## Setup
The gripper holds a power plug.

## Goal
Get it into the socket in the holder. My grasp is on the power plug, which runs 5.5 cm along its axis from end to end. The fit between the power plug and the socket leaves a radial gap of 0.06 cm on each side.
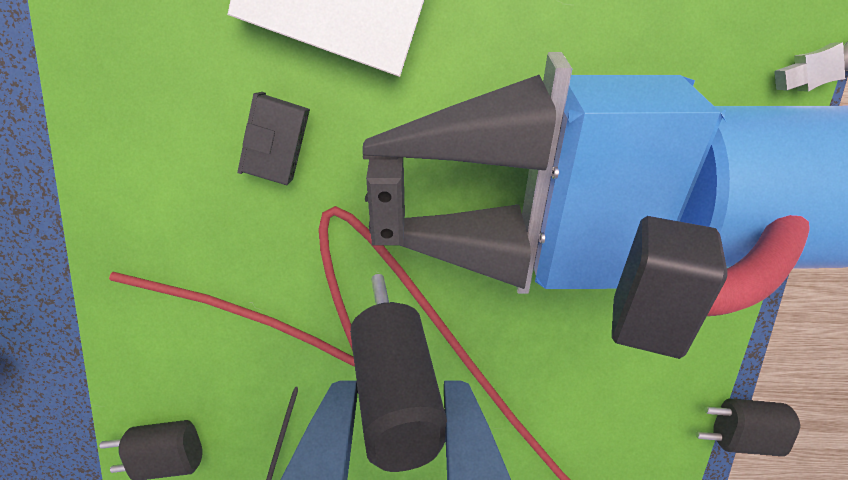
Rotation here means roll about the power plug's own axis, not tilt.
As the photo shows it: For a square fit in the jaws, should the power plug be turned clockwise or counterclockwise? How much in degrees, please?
0 degrees
